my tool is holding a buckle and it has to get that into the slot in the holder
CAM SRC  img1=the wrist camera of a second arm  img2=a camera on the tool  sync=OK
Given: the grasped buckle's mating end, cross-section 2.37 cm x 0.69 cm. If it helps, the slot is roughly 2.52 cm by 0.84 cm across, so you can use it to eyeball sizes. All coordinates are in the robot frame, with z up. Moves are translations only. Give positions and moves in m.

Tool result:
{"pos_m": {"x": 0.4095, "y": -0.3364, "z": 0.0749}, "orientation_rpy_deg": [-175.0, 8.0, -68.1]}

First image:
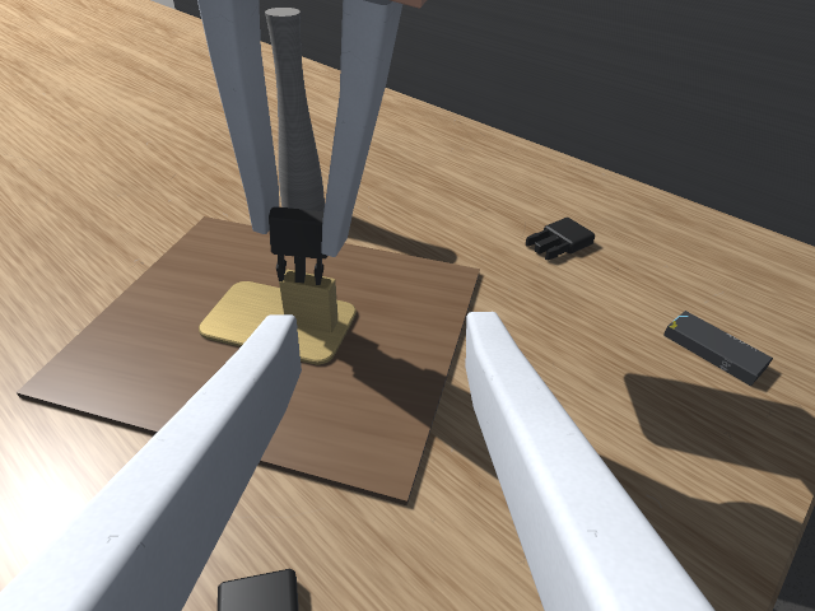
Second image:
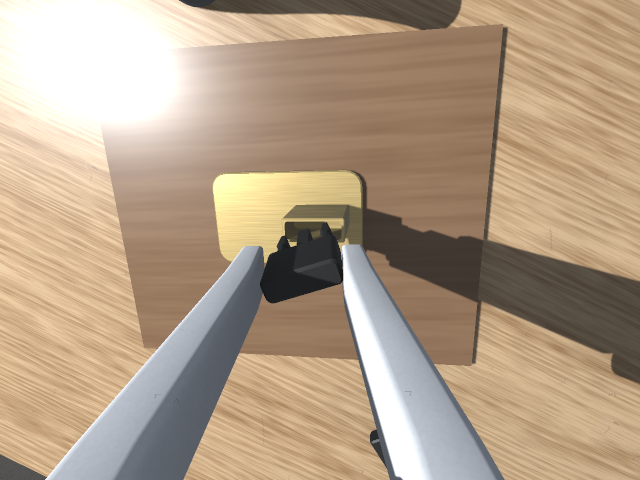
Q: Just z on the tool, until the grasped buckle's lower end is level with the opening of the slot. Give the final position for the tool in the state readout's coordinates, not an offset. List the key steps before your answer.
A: Now at {"x": 0.4095, "y": -0.3364, "z": 0.0749}
Move by {"x": 0.0000, "y": 0.0000, "z": -0.0017}
x: 0.4095 + 0.0000 = 0.4095
y: -0.3364 + 0.0000 = -0.3364
z: 0.0749 - 0.0017 = 0.0732
Answer: {"x": 0.4095, "y": -0.3364, "z": 0.0732}

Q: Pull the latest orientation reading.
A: [-175.0, 8.0, -68.1]

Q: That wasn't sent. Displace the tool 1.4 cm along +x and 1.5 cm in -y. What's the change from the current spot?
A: {"x": 0.0140, "y": -0.0150, "z": 0.0000}
